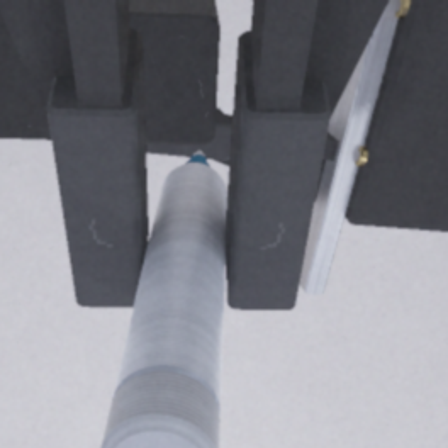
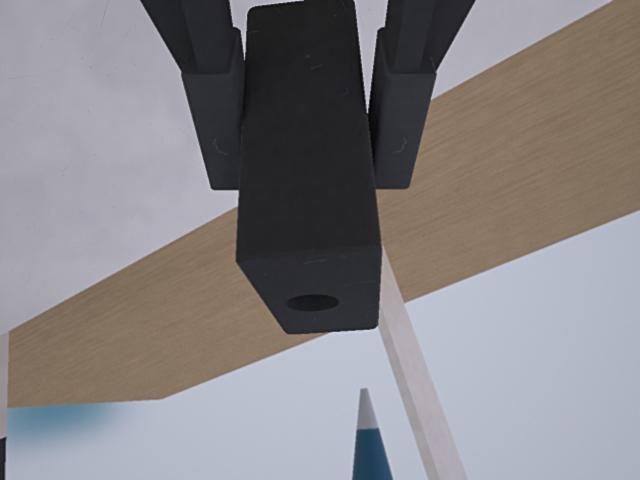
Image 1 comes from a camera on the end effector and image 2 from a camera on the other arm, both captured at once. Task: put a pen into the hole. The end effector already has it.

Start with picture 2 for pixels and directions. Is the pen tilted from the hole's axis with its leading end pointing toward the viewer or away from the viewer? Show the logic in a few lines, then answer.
Leading end at [364, 388]
10 mm back along its center line: [371, 465]
If it were straight, that would be at [370, 465]
The difference has a component of 0.2 px away from the viewer
At about 0.47 px/mm, that's 0.2 / 0.47 = 0.4 mm
Its tail end leans asin(0.4 / 10) = 2° that way, so its leading end points toward the viewer
So: toward

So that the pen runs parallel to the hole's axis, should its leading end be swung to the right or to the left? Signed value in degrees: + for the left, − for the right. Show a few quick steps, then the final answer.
Leading end at [364, 388]
10 mm back along its center line: [371, 465]
If it were straight, that would be at [370, 465]
The difference has a component of 1.2 px to the right
At about 7.39 px/mm, that's 1.2 / 7.39 = 0.2 mm
Its tail end leans asin(0.2 / 10) = 1° that way, so its leading end points to the left
So: -1

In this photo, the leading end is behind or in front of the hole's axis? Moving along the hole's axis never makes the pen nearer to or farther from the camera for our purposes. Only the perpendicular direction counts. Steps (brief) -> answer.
Picture 2: leading end at [364, 388], hole at [312, 303]
Picture 1: leading end at [199, 153], hole at [89, 69]
Let g be the gap along the axis, d the offset away from picture 2's camera, and s the offset to the right in picture 2
s ≈ 8.1 mm
In picture 2 it looks 12.5 mm out along the axis: 0.95 g + 0.31 d - 0.01 s = 12.5
In picture 1 it looks 23.5 mm across the axis (right is positive): -0.89 d + 0.45 s = 23.5
Solving: g = 20.5 mm, d = -22.3 mm
So: in front
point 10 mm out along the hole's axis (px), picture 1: [83, 80]
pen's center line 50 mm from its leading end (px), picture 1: [183, 276]
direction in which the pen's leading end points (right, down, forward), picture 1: [0.05, -0.59, 0.81]
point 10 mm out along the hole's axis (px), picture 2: [314, 351]
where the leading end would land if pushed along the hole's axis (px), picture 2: [353, 258]
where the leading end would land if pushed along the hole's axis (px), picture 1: [198, 122]

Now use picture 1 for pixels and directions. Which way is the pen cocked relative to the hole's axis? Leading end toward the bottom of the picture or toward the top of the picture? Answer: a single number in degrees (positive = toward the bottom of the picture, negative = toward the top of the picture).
-1

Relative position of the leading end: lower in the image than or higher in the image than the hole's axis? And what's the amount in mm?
lower, 10.1 mm
